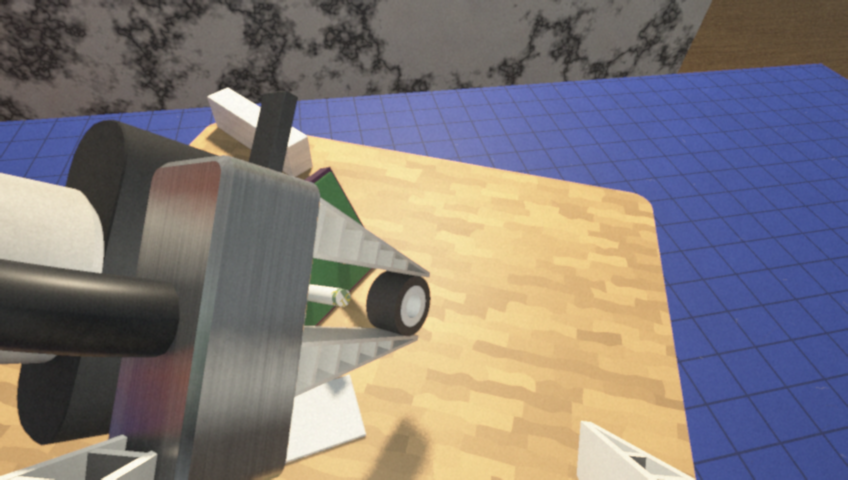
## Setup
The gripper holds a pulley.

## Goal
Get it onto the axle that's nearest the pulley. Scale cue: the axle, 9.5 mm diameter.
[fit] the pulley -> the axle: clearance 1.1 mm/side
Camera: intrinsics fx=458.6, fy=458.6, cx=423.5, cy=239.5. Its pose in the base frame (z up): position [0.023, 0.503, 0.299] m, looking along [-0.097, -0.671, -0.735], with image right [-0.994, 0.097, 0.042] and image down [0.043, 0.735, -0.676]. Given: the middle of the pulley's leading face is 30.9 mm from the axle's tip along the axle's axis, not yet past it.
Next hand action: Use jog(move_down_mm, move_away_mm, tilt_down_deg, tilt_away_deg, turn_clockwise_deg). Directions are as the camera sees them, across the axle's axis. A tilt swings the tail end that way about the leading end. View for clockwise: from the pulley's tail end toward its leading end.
jog(2.6, -1.8, -4, -10, 0)

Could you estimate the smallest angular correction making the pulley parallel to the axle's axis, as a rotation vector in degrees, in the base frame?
[5, 9, -3]

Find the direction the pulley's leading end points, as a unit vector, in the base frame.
[0.76, -0.54, -0.37]

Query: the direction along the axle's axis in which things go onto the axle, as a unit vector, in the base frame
[0.66, -0.54, -0.53]
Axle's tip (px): (343, 298)
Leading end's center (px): (384, 299)
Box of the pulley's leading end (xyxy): [364, 270, 402, 327]
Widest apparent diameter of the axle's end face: 18 px
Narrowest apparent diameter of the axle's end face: 14 px
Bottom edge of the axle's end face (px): (341, 306)
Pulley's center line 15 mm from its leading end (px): (408, 304)
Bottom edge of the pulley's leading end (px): (378, 328)
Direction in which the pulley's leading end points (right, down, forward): [-0.82, -0.11, 0.56]
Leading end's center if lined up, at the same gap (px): (380, 303)
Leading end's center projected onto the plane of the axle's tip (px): (346, 293)
